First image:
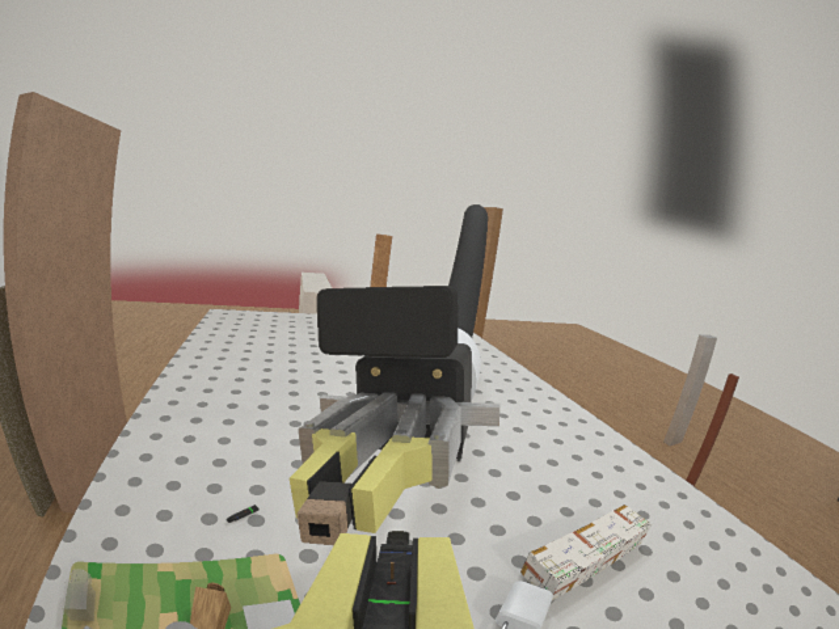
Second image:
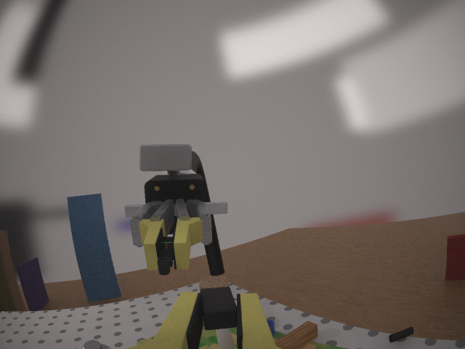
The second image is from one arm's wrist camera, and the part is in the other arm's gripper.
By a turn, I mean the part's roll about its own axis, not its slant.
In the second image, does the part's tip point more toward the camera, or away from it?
Toward
